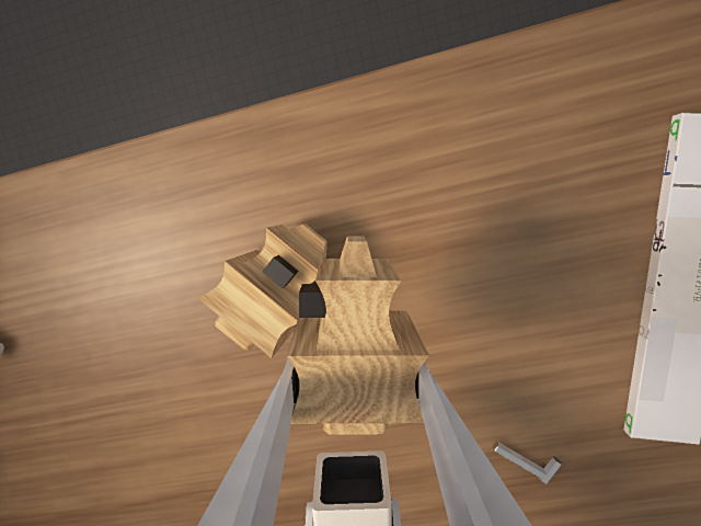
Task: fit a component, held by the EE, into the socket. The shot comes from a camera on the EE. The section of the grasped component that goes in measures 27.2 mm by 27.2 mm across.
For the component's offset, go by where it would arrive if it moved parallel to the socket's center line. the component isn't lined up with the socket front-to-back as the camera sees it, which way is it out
back, away from the camera
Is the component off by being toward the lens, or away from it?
Away from the lens, 5 mm.
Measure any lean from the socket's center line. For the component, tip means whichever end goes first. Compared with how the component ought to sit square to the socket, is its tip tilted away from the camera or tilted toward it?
Toward it
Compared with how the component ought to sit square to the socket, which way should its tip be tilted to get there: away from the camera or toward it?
Away from the camera
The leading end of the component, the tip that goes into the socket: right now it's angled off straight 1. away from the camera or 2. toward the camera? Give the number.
2
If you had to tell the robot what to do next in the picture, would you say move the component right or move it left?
I'd say move it left.
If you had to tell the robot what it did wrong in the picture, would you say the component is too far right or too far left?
I'd say it's too far right.
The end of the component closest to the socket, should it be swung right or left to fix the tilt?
It should be swung right.
